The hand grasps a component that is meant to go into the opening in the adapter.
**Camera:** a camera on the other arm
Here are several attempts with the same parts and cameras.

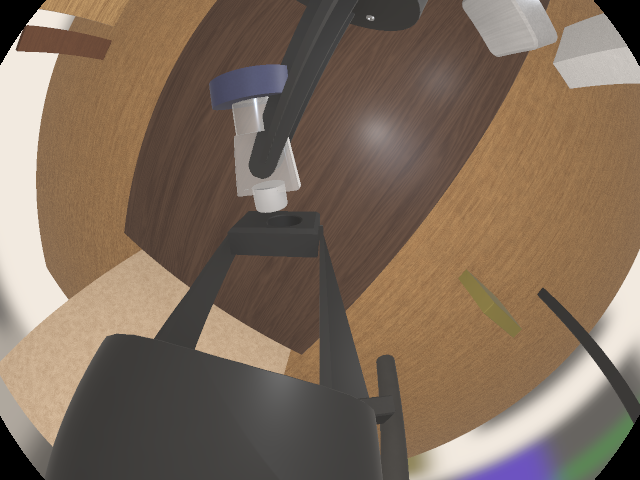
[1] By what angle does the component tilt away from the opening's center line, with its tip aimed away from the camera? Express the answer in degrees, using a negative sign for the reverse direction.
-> +5
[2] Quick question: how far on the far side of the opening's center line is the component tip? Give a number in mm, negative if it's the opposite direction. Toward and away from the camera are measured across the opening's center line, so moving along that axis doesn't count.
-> +1.8
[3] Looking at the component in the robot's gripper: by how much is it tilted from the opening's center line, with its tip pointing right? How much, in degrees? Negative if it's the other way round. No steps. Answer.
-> +6
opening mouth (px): (284, 220)
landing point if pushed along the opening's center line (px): (272, 219)

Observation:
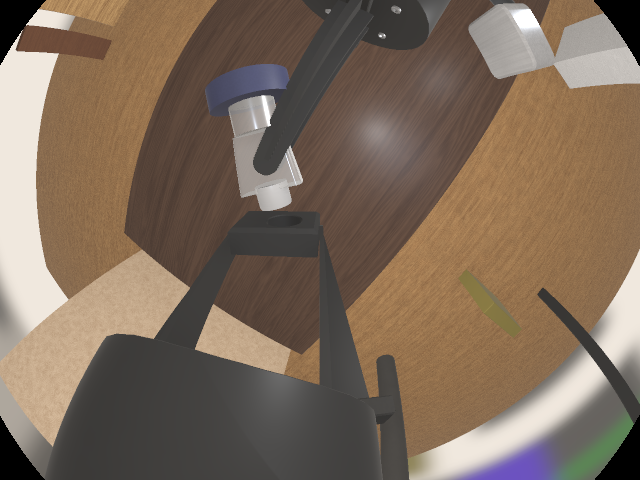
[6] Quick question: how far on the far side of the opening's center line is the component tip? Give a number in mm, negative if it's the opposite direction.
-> +0.9
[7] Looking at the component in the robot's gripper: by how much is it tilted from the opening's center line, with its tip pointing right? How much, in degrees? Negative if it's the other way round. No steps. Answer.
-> +12
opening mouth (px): (284, 220)
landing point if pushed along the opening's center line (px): (277, 220)

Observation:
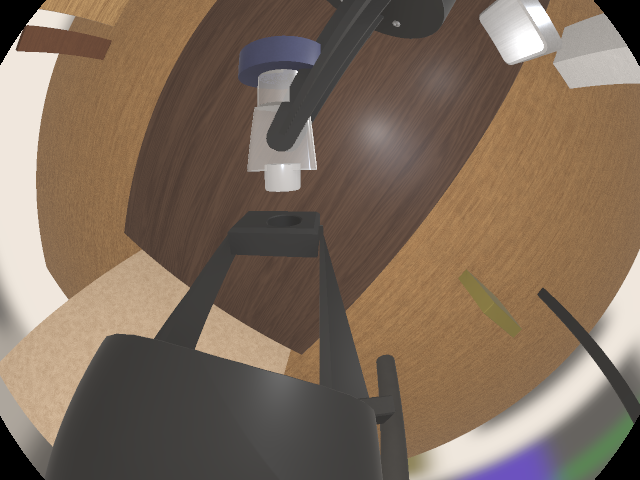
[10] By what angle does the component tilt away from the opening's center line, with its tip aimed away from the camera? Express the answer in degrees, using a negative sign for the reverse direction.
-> -3
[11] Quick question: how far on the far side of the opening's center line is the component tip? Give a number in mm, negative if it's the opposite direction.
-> -7.5
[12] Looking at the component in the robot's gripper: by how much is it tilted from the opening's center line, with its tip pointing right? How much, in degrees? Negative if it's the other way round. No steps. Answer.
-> 0
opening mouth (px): (284, 220)
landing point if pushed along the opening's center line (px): (284, 224)

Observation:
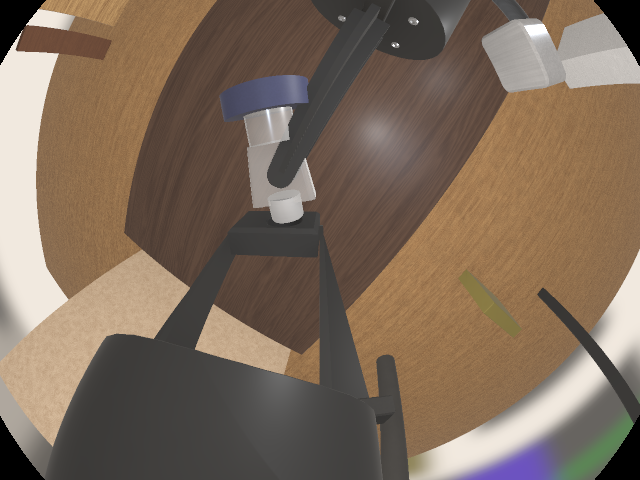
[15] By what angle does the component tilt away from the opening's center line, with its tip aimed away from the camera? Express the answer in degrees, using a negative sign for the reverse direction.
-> +4
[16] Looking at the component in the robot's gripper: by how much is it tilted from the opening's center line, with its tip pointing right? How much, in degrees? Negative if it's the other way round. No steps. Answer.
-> +9
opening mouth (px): (284, 220)
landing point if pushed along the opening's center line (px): (288, 220)

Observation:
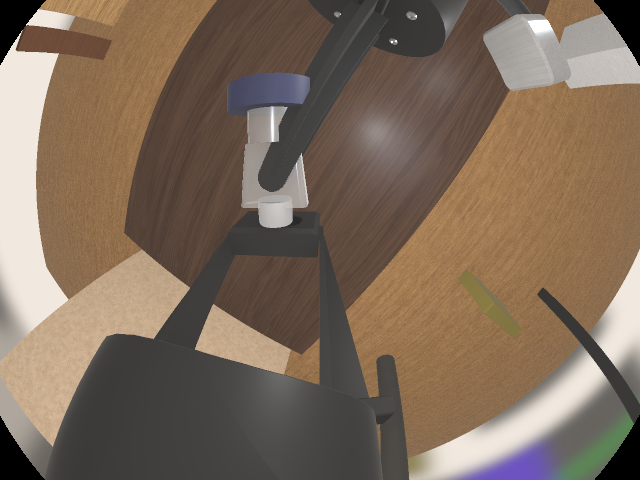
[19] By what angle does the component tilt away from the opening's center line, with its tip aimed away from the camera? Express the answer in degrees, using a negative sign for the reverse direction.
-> 0
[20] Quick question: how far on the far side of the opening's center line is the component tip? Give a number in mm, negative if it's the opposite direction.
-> -6.4
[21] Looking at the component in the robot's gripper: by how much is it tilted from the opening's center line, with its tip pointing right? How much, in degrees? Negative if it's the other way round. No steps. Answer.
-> 0
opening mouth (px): (284, 220)
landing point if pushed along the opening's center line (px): (276, 224)
